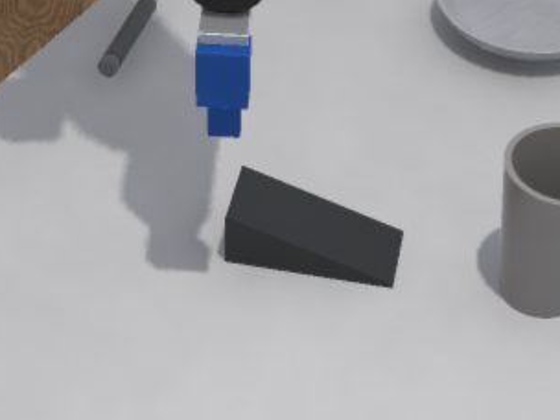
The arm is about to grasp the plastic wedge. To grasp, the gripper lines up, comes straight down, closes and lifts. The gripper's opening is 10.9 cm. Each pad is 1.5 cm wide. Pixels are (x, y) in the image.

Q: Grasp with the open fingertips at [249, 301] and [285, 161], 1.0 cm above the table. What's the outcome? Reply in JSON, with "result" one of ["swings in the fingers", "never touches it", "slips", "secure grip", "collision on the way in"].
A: {"result": "secure grip"}
